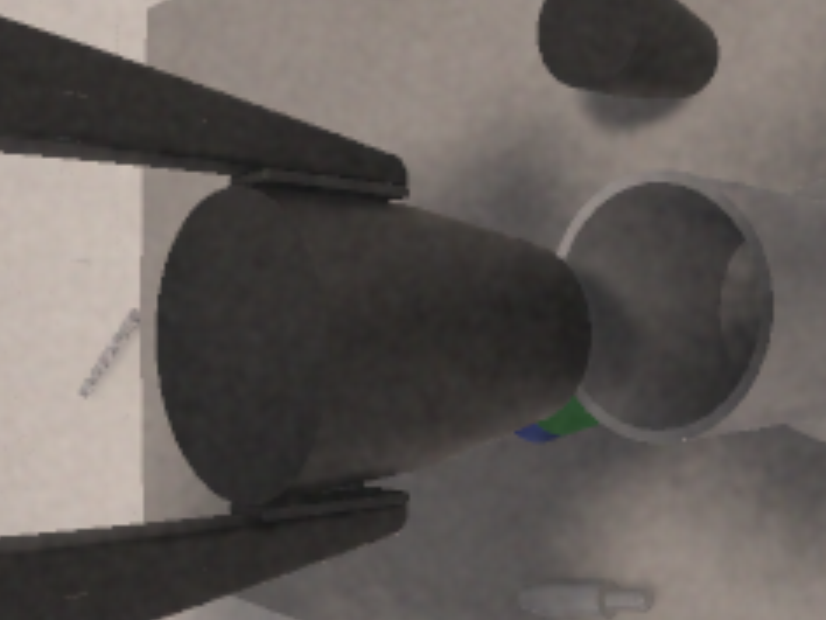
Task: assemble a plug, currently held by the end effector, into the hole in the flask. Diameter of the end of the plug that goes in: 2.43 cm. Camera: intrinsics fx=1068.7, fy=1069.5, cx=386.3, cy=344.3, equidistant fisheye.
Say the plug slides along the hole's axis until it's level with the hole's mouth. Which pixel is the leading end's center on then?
(569, 331)

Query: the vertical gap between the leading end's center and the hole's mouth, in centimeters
0.79

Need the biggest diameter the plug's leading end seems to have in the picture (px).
180

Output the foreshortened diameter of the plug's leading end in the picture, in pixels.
133

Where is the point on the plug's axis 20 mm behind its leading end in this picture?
(368, 339)

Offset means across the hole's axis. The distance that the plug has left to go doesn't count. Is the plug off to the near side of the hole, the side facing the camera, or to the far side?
far

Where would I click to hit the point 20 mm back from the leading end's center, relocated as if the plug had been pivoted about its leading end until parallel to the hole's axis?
(370, 334)

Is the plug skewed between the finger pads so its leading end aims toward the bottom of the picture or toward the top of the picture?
up

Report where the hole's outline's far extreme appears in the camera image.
(557, 307)

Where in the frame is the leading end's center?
(520, 332)

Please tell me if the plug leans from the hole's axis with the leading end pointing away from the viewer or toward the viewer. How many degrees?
0.9 deg toward

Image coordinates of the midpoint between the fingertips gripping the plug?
(391, 344)

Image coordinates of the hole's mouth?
(652, 306)

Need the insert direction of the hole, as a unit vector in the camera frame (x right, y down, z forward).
[0.75, -0.02, 0.66]

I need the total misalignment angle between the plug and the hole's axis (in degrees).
1.5

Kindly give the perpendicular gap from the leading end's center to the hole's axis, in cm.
1.11
